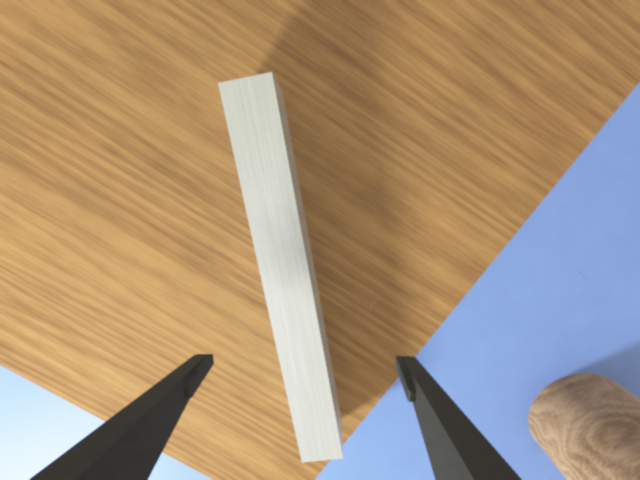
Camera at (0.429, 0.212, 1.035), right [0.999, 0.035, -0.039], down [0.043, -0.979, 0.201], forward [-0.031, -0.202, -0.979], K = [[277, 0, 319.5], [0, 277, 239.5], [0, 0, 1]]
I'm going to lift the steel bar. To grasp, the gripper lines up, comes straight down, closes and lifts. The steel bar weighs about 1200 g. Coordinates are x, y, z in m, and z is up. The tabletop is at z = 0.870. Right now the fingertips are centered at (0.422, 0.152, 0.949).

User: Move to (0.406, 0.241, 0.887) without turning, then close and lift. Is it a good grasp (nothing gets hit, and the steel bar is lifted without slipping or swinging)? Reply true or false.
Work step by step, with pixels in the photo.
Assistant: Open fingertips: (226, 125) and (350, 122)
Their height above the table: 0.017 m
Way in: clear.
The fingers overlap it by 0.011 m from their tips.
Width at the pads: 0.025 m
Once gripped, the pads press on it about 5° from head-on.
Weight: about 1200 g
Center of mass: (292, 285), 0.088 m horizontally from the middle of where it's gripped
That's more twist than the pads can resist.
Answer: false

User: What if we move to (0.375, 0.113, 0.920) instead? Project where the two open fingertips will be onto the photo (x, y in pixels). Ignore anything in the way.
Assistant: (148, 386) and (275, 388)
